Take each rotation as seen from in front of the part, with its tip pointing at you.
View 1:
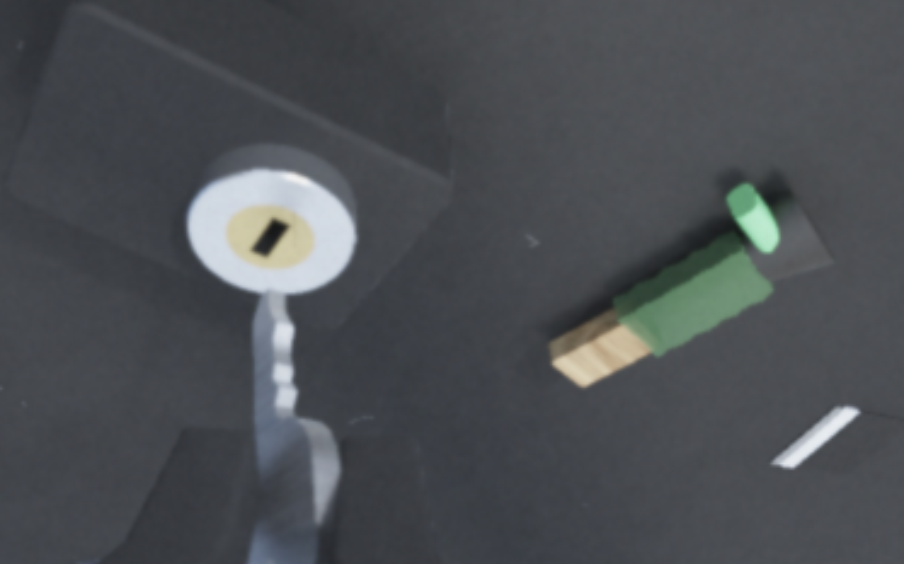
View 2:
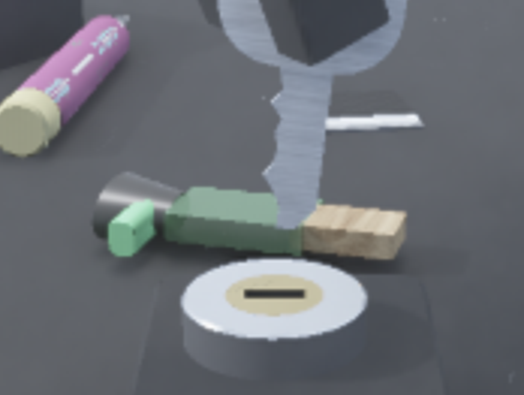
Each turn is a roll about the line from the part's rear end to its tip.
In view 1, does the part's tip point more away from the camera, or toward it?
Away
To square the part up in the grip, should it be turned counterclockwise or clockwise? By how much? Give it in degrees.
Clockwise, 32 deg
